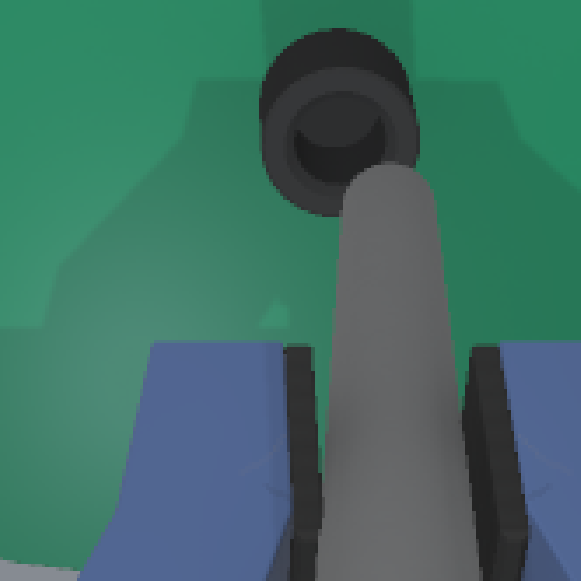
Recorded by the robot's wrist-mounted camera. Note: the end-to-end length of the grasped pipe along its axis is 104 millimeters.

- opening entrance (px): [340, 145]
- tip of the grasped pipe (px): [388, 209]
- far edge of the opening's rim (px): [347, 187]
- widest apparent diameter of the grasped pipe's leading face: 94 px
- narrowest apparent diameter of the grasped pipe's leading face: 91 px
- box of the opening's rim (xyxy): [294, 101, 387, 188]
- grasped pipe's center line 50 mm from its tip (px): [392, 359]
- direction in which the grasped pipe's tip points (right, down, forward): [0.09, -0.38, 0.92]
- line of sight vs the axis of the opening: 22.0°
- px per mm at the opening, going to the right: 9.6
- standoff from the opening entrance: 11.8 mm
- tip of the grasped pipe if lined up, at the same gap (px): [346, 190]
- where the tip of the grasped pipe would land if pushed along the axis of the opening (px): [380, 163]

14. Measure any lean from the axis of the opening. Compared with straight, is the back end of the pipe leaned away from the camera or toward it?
Toward the camera

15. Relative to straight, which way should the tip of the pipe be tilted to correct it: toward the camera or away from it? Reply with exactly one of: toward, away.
toward

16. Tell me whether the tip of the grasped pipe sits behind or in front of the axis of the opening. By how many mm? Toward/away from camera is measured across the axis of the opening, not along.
behind, 2.8 mm

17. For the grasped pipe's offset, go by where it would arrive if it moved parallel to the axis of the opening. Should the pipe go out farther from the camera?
No
